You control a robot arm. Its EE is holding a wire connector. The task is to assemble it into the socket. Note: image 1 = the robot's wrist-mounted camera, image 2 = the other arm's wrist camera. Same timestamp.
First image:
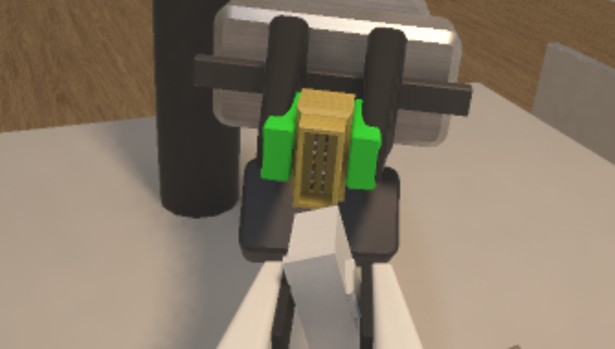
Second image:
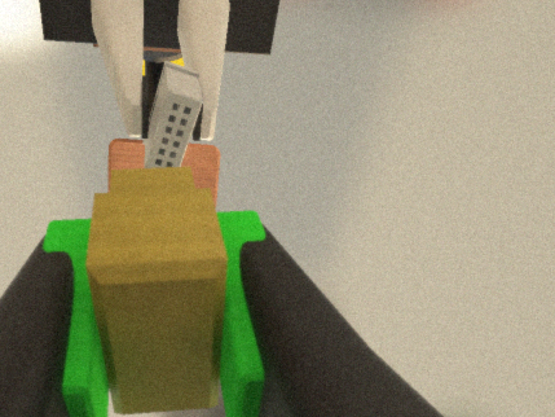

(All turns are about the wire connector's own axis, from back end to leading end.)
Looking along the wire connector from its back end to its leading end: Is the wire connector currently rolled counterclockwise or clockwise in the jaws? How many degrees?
14° counterclockwise
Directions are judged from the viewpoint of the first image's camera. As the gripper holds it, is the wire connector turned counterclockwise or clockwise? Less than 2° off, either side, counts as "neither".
counterclockwise
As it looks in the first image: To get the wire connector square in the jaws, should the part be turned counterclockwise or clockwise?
clockwise
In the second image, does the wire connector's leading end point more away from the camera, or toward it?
toward
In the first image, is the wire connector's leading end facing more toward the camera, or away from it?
away
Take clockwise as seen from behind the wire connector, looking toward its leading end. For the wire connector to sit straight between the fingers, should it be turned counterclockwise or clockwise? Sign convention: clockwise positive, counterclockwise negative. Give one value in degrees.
14
